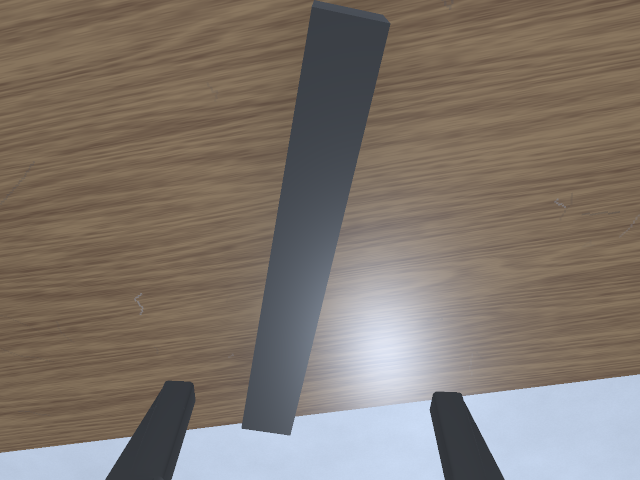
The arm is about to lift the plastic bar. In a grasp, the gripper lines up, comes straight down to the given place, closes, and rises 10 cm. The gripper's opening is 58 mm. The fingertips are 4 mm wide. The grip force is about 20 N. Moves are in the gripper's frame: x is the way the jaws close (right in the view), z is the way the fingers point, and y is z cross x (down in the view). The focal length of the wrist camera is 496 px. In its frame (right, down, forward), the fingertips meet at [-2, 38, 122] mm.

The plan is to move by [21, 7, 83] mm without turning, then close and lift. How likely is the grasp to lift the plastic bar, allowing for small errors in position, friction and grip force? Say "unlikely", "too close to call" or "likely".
unlikely

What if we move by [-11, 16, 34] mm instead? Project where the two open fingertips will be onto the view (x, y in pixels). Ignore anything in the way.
[190, 344] and [371, 352]

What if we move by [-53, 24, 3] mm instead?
[15, 436] and [225, 445]

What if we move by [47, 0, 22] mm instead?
[379, 338] and [582, 347]

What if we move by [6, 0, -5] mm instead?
[216, 408] and [461, 418]

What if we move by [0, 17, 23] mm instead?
[218, 373] and [409, 381]
